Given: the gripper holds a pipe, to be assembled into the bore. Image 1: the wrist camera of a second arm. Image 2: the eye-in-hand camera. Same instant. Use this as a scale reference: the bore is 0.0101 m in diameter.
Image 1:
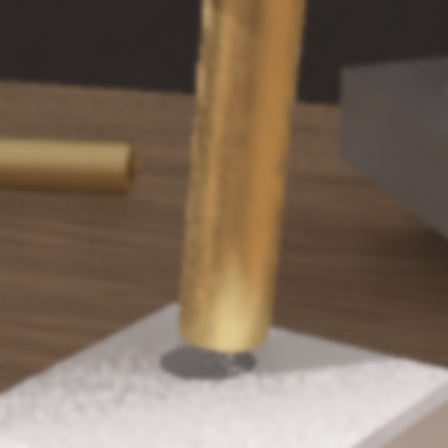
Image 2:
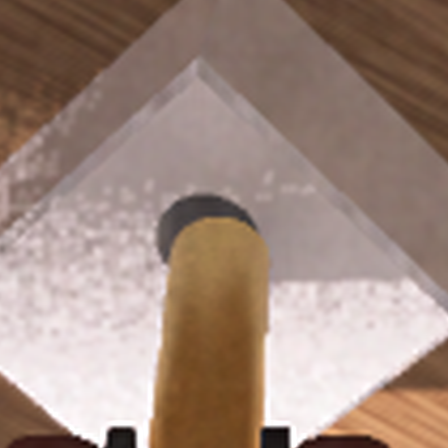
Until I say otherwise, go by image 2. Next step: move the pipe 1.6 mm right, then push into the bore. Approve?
Not yet. That move goes the wrong way. Swing the pipe's tail end 5° left, pivoting on its leading end. Shift the pipe 1.6 mm left. Then push it straight in.
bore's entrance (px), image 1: [207, 361]
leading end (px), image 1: [223, 333]
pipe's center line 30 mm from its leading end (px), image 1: [250, 40]
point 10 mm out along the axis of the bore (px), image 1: [207, 270]
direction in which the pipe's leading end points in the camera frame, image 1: [-0.05, 0.90, 0.44]
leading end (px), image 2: [219, 260]
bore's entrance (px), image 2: [207, 241]
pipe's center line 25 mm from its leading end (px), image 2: [208, 410]
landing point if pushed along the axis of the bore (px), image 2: [223, 244]
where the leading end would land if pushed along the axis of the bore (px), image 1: [222, 361]
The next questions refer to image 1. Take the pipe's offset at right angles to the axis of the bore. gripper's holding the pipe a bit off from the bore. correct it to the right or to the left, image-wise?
to the left
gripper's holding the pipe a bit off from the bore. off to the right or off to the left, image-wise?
to the right
